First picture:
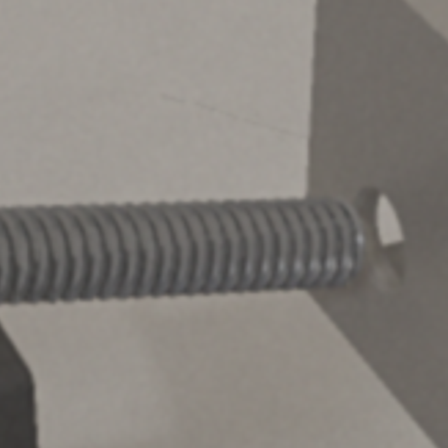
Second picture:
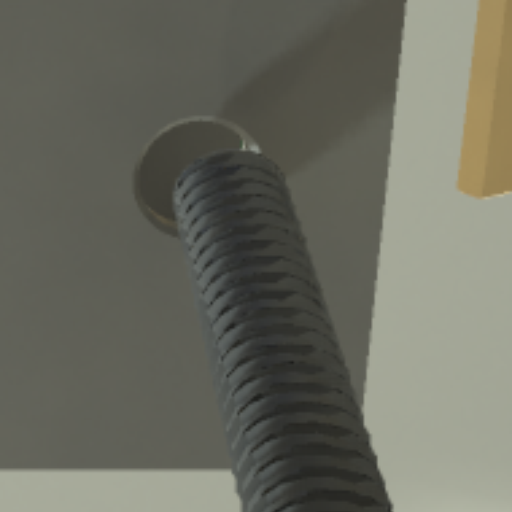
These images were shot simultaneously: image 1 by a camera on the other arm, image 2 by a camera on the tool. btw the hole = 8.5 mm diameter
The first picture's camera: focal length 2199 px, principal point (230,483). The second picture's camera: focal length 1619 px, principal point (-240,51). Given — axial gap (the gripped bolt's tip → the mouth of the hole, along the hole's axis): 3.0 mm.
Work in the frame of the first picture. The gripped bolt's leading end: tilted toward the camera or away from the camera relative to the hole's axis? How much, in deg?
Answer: Away, 14°

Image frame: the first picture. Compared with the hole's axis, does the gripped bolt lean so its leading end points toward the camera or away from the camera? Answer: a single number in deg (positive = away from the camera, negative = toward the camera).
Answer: 14

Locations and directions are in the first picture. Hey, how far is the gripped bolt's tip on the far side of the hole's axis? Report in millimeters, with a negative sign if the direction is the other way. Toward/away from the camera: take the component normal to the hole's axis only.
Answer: 1.1

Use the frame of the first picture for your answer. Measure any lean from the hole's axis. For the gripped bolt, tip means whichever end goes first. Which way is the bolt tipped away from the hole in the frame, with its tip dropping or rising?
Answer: dropping

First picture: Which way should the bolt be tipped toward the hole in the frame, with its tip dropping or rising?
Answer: rising

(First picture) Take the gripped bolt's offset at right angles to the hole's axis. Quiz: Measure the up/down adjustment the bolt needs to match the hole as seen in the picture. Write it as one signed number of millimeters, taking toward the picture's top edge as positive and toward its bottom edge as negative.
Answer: -0.7 mm

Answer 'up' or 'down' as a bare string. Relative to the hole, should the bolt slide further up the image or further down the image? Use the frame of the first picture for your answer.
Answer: down
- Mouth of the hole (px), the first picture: (378,240)
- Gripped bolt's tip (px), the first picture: (340,242)
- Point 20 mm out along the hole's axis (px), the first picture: (167,295)
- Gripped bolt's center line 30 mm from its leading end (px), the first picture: (37,254)
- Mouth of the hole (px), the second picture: (198,178)
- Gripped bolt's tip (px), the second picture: (228,190)
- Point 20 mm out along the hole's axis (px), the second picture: (284,289)
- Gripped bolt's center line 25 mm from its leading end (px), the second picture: (298,447)
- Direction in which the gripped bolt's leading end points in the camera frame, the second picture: [0.08, -0.52, 0.85]
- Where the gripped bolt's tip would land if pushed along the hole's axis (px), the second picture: (216,176)
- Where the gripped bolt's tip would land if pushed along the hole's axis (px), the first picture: (371,234)

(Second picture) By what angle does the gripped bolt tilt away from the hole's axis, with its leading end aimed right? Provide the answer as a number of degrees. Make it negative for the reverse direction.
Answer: 5

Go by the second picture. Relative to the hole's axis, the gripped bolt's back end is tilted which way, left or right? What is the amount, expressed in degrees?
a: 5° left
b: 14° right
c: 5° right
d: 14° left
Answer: a
